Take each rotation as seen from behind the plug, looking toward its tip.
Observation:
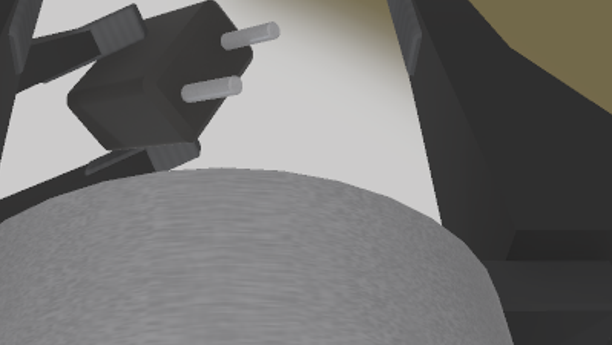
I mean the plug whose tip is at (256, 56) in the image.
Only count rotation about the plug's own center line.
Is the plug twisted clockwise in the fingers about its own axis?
yes

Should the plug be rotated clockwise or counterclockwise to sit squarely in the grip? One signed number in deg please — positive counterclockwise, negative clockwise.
16.8

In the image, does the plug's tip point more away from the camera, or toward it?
toward
